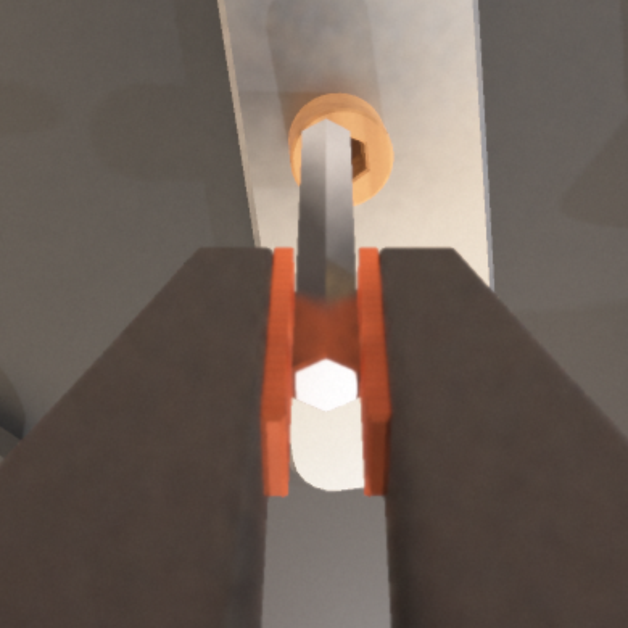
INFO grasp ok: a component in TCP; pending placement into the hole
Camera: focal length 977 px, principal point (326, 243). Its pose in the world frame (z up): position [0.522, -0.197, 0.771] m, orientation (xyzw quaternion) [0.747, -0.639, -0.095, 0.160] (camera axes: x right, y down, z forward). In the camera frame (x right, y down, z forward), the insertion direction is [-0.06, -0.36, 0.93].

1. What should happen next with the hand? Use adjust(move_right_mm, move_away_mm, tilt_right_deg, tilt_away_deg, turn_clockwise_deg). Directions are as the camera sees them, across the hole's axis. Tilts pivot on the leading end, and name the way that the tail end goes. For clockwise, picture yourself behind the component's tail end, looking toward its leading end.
adjust(1.4, 4.0, 6, -11, -6)
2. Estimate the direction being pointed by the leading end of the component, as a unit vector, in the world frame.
[0.21, -0.03, -0.98]
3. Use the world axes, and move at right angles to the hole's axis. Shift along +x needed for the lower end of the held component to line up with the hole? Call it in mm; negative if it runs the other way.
-3.1
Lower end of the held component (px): (326, 141)
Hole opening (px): (342, 159)
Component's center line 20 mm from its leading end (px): (326, 229)
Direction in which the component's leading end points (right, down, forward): [0.00, -0.55, 0.84]
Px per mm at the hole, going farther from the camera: 7.5
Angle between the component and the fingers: 0.0 deg
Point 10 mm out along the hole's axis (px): (348, 183)
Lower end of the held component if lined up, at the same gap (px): (344, 169)
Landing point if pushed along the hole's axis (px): (324, 133)
